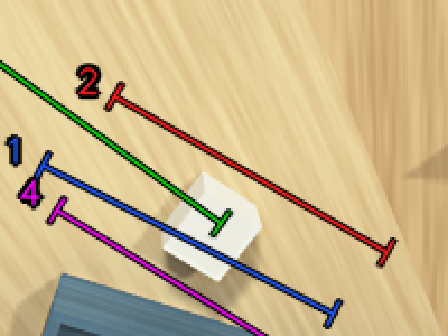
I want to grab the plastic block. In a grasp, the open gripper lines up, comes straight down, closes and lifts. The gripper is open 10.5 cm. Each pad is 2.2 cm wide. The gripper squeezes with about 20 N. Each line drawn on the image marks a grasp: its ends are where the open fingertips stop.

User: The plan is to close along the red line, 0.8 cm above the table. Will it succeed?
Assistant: No
